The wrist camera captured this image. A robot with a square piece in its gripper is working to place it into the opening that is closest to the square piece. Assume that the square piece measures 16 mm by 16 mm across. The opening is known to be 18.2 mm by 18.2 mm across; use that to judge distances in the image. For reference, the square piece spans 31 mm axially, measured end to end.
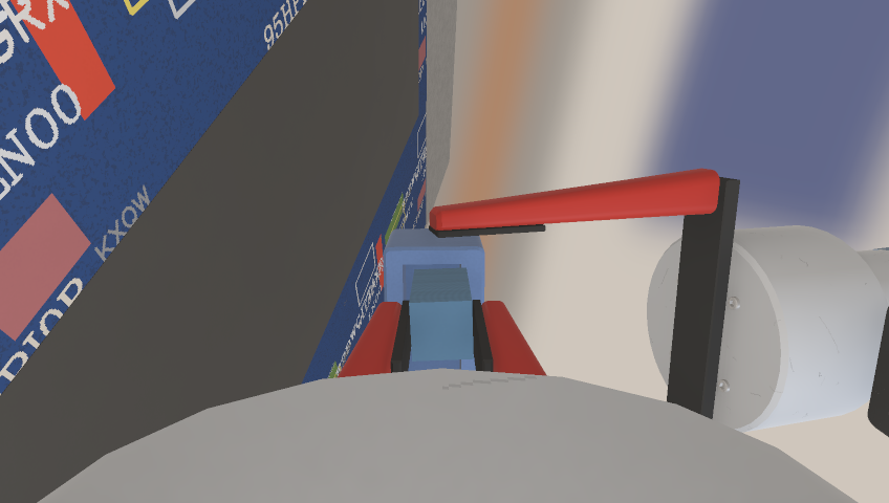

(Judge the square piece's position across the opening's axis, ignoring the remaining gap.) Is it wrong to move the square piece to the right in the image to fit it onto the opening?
Yes
